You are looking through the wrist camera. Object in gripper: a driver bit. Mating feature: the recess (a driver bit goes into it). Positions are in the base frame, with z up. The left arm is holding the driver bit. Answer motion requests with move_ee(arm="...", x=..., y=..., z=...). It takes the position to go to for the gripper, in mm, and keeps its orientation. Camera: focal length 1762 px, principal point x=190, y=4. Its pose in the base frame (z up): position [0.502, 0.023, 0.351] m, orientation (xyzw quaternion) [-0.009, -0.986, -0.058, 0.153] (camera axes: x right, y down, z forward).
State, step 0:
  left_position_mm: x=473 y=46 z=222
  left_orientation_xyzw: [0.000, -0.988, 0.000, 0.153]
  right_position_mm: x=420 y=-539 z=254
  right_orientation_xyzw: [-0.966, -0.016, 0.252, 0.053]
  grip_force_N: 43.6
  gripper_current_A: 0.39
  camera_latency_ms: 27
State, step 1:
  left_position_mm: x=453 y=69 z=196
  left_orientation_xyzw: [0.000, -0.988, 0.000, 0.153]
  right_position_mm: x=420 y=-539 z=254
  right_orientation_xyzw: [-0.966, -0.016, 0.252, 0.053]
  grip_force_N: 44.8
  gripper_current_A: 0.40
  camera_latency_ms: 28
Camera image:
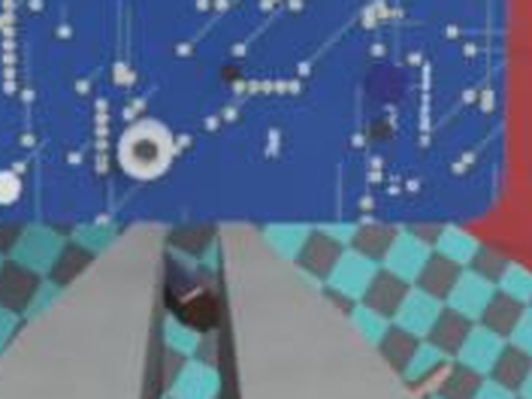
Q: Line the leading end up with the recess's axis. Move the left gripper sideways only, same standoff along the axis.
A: move_ee(arm="left", x=453, y=71, z=196)
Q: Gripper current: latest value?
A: 0.40 A
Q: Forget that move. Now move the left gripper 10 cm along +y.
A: move_ee(arm="left", x=453, y=169, z=196)
